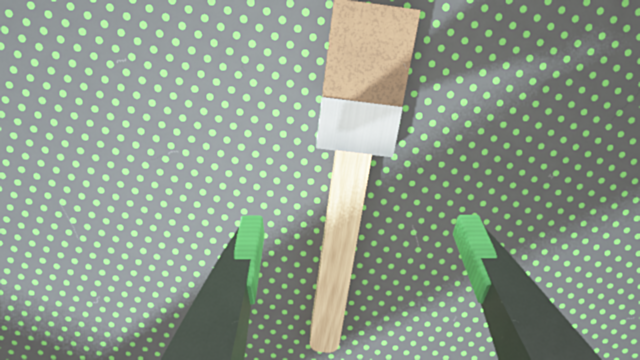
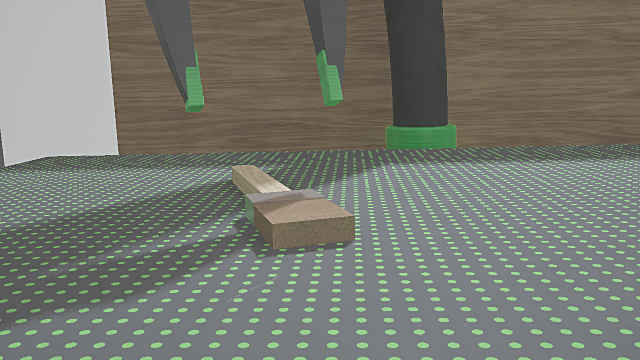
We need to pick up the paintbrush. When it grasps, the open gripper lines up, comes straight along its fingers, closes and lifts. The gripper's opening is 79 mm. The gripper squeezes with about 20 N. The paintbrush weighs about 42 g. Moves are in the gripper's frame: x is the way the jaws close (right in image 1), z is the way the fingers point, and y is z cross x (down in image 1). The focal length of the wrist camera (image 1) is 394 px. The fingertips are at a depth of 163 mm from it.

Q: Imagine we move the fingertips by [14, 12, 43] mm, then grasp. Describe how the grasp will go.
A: The fingers miss it, and close on air.

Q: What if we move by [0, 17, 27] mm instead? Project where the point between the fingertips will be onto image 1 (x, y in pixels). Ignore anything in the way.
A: [352, 210]

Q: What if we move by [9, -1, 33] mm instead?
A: [372, 174]

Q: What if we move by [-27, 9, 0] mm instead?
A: [295, 240]

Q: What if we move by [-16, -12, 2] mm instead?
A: [320, 200]

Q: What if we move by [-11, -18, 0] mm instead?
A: [334, 192]

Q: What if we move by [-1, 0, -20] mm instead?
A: [361, 264]

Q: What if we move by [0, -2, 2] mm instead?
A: [359, 219]
